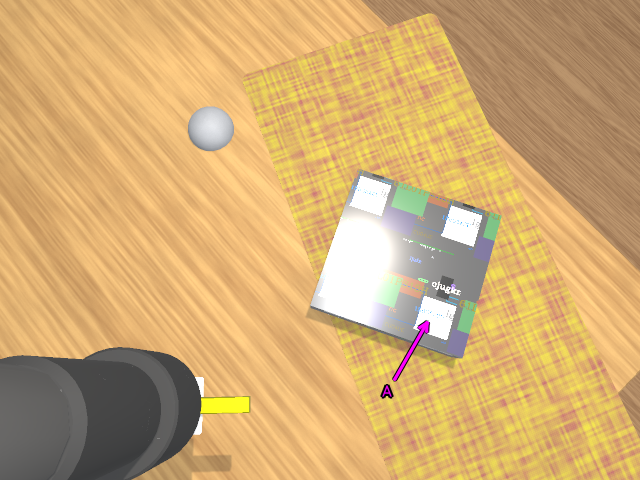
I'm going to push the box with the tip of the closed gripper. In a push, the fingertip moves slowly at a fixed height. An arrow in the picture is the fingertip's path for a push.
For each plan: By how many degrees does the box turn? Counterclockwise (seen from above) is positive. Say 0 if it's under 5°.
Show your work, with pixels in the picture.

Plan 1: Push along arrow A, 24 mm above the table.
Center of mass: (404, 262)
Path: (394, 379) to (427, 322)
Looking along the push, its line passes 44 mm right of the center of mass.
Pushing on the right turns it counterclockwise.
Answer: 13
